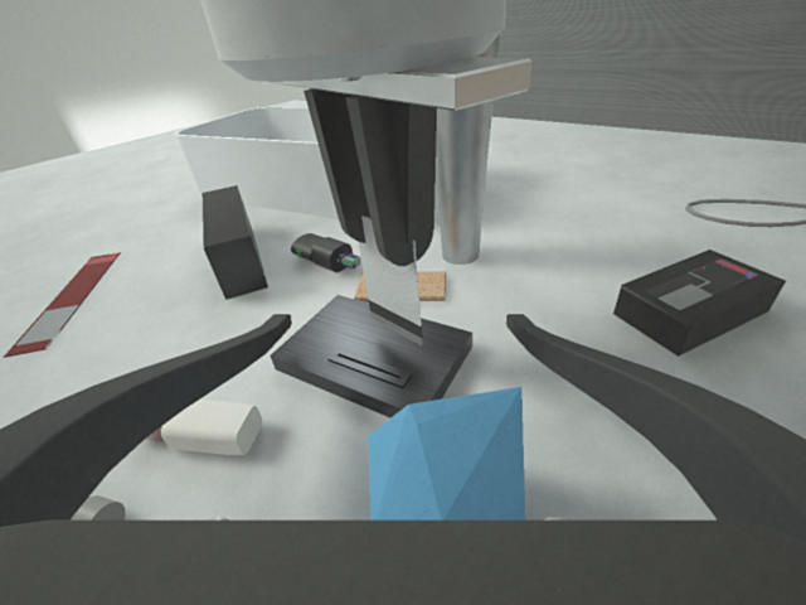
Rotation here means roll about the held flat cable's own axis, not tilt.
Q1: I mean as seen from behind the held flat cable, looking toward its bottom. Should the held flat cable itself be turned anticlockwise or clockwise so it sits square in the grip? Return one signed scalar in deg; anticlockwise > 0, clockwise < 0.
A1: -10
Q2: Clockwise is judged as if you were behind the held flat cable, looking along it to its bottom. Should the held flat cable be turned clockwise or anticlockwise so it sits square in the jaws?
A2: Clockwise
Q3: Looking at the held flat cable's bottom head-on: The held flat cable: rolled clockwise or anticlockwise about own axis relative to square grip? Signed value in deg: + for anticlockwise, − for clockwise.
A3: -10
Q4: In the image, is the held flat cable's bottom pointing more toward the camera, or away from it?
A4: Away
